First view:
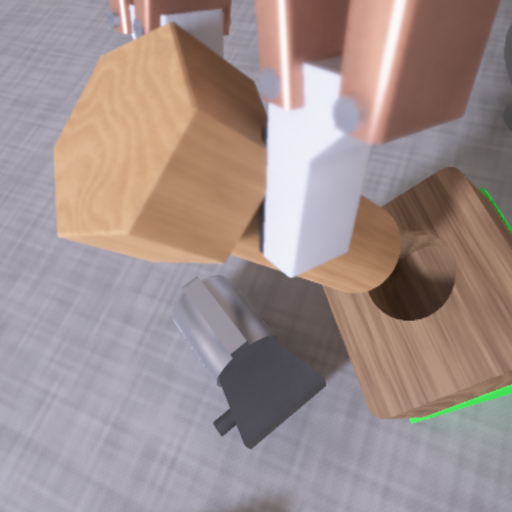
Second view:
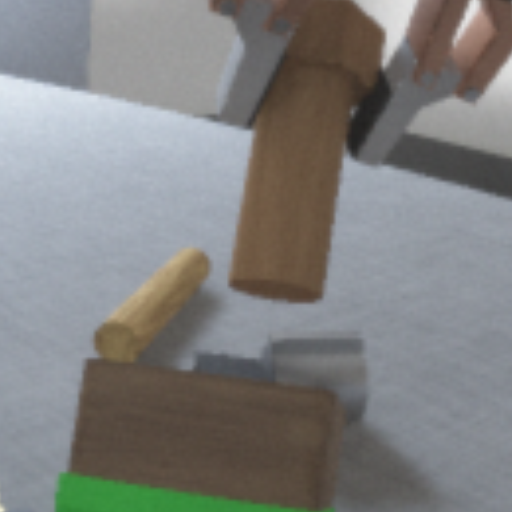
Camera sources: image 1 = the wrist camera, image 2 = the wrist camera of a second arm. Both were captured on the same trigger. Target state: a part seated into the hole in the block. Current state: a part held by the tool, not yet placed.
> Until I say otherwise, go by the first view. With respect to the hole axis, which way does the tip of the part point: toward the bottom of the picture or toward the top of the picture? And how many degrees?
0.0°
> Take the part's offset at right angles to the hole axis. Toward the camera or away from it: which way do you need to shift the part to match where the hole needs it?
Toward
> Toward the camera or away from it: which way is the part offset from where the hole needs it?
Away
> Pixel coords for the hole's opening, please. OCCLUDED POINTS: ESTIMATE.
x=407, y=273
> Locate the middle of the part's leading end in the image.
x=356, y=247
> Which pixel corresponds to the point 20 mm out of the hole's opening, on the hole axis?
x=380, y=261
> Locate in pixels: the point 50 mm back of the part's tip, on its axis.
x=245, y=194
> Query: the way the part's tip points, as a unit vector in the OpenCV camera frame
[0.65, 0.28, 0.71]
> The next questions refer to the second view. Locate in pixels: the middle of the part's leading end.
x=275, y=291
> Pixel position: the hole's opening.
x=246, y=390
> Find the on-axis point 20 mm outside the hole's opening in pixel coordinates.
x=256, y=318
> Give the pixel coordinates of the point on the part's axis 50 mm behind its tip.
x=301, y=126
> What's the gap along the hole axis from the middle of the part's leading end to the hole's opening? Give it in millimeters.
29 mm
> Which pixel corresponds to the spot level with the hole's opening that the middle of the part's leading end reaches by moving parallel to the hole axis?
x=260, y=392
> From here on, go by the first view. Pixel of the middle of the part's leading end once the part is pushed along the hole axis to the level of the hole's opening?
x=398, y=266
